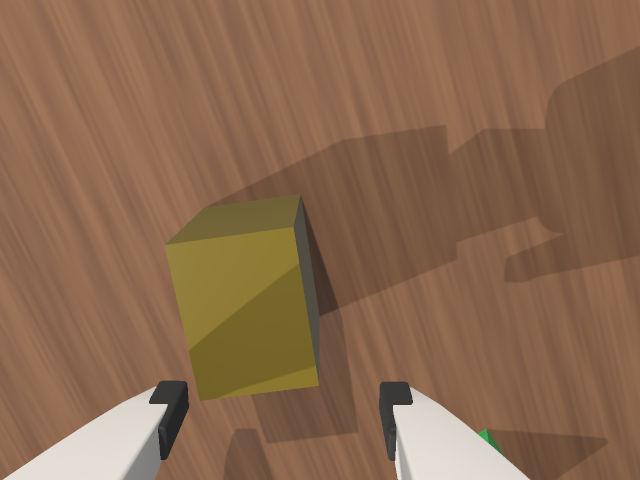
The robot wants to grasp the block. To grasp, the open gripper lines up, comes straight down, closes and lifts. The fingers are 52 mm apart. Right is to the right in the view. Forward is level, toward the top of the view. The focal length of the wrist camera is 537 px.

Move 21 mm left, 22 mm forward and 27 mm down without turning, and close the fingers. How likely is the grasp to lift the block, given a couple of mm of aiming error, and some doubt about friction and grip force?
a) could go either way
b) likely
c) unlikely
c

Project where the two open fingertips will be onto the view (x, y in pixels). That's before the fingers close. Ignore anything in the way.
[136, 286] and [303, 287]

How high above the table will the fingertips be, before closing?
20 mm

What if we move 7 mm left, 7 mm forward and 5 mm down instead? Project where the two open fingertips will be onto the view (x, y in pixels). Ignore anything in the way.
[167, 363] and [354, 364]

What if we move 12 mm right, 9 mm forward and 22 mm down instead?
[242, 329] and [411, 329]

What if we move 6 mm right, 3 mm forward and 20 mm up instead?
[191, 429] and [412, 430]
